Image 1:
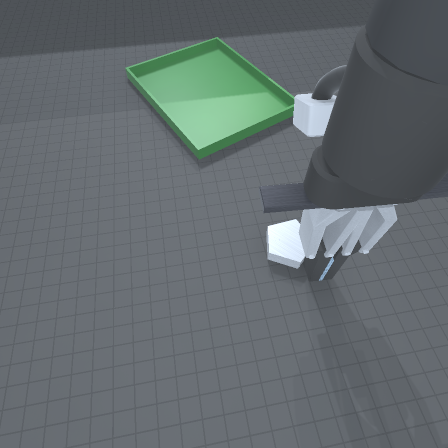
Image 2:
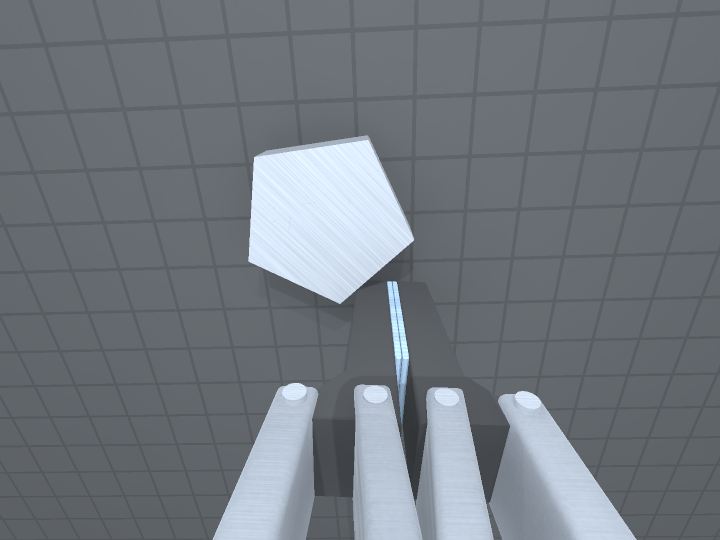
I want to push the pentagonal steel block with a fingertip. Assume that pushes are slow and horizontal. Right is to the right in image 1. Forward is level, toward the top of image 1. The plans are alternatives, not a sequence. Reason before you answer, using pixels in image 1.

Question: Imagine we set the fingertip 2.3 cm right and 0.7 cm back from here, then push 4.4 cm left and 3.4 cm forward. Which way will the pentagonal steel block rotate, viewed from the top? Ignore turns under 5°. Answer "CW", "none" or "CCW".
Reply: Center of mass: (288, 243)
Path: (343, 276) to (292, 245)
Looking along the push, its line passes 0.1 cm right of the center of mass.
That leaves almost no lever to turn it.
Answer: none

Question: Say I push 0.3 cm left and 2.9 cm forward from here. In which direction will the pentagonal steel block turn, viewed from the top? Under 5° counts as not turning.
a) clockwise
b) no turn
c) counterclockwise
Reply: Center of mass: (288, 243)
Path: (317, 270) to (309, 243)
Looking along the push, its line passes 2.1 cm right of the center of mass.
Pushing on the right turns it counterclockwise.
Answer: c

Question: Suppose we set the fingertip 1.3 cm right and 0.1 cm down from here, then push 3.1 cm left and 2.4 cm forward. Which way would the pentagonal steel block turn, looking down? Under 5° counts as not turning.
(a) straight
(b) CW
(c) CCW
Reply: Center of mass: (288, 243)
Path: (331, 270) to (295, 248)
The line of the push goes through the center of mass.
That leaves almost no lever to turn it.
Answer: a

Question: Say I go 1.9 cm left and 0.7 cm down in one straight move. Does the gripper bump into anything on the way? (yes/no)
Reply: Path of the gripper's tip: (317, 270) to (296, 272)
Height above the table: 0.6 cm to -0.1 cm
After 0.1 cm, a finger hits the pentagonal steel block at (303, 257).
Answer: yes

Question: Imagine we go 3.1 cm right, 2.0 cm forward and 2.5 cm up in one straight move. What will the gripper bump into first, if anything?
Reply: Path of the gripper's tip: (317, 270) to (354, 238)
Height above the table: 0.6 cm to 3.0 cm
Nothing is in the way.
Answer: Nothing

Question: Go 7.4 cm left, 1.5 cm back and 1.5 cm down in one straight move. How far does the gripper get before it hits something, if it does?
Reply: Path of the gripper's tip: (317, 270) to (238, 291)
Height above the table: 0.6 cm to -0.9 cm
After 0.1 cm, a finger hits the pentagonal steel block at (303, 258).
Answer: About 0.1 cm
